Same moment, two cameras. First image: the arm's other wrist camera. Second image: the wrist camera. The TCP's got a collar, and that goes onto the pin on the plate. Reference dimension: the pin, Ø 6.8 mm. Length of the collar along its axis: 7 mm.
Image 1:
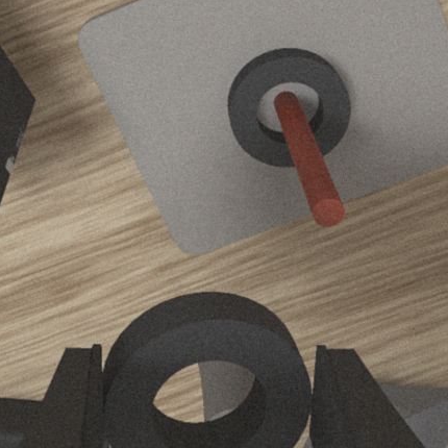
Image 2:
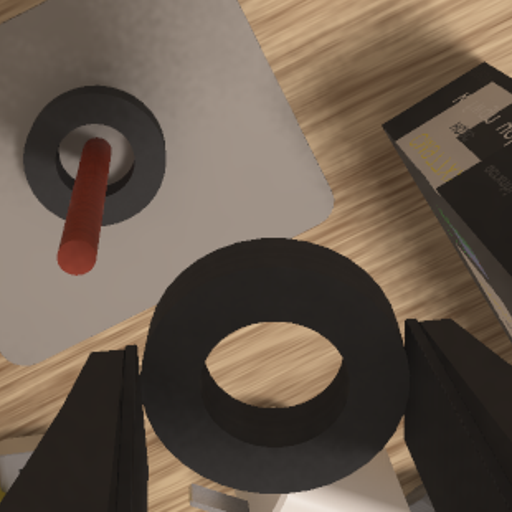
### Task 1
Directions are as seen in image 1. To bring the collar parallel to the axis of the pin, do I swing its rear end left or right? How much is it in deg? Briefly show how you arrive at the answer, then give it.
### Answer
Leading end at (201, 376)
10 mm back along its center line: (212, 422)
If it were straight, that would be at (204, 424)
The difference has a component of 8.1 px right
At about 6.61 px/mm, that's 8.1 / 6.61 = 1.2 mm
Its rear end leans asin(1.2 / 10) = 7° that way, so its leading end points left
Answer: Left, 7°
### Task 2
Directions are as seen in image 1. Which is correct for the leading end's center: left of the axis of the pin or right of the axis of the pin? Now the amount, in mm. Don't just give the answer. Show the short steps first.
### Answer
Leading end at (201, 376), pin at (328, 212)
Gap along the axis ≈ 42.5 mm
Pushed straight on, it lands at (189, 232)
Its miss has a component of 139.9 px left
Scale that way ≈ 4.77 px/mm
Offset = 139.9 / 4.77 = 29.3 mm
Answer: Left, 29.3 mm
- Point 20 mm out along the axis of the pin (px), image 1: (350, 269)
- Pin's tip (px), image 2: (76, 257)
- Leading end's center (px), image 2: (273, 349)
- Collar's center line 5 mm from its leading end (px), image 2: (274, 373)
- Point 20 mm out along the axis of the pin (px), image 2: (65, 315)
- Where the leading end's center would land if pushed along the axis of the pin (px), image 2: (241, 218)
